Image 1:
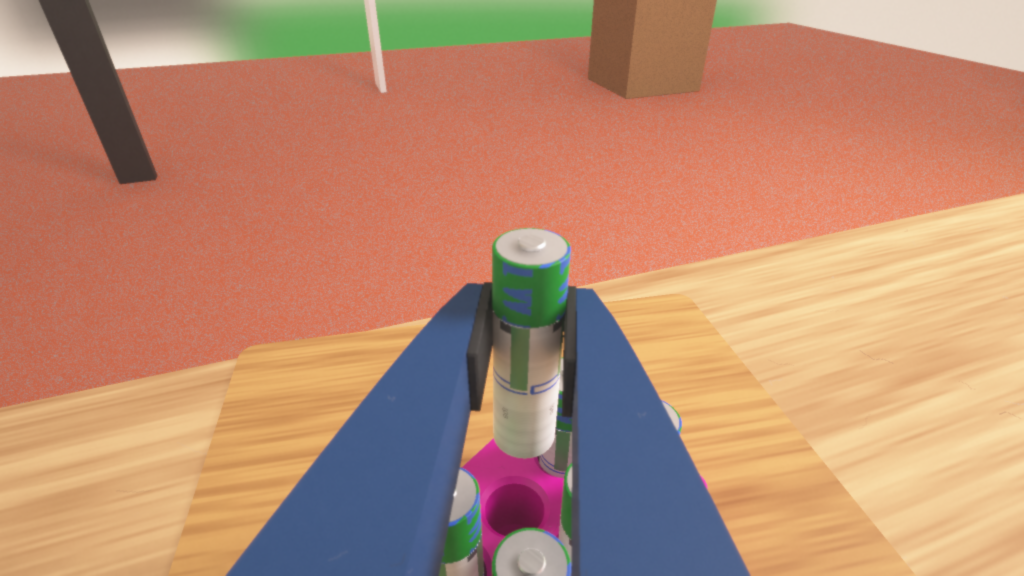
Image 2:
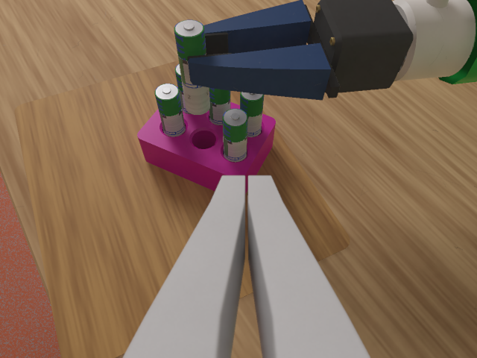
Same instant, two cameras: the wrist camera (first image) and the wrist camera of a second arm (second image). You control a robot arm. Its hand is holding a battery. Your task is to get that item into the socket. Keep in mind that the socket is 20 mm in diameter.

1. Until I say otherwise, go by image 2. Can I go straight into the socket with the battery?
Not yet. Move the battery 2 mm right and 2 mm toward the camera. Then slide it straight in.

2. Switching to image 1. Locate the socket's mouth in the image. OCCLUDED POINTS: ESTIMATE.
(514, 506)

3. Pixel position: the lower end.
(523, 433)

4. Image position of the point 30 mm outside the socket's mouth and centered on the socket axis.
(514, 446)

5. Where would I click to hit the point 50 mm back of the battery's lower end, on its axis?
(529, 298)

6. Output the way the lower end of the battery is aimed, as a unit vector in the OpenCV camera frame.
[-0.02, 0.82, 0.57]

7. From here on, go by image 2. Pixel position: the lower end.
(198, 106)

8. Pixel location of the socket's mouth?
(203, 138)

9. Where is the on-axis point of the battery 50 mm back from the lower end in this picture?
(191, 49)

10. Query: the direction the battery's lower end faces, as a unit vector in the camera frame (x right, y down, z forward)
[-0.02, 0.57, 0.82]

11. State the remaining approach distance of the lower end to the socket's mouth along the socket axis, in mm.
34 mm

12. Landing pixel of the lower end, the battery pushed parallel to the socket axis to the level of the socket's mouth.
(201, 136)

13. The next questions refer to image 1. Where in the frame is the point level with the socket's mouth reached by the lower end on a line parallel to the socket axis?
(522, 501)

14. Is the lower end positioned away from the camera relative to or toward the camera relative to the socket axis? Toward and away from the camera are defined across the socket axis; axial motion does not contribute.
away
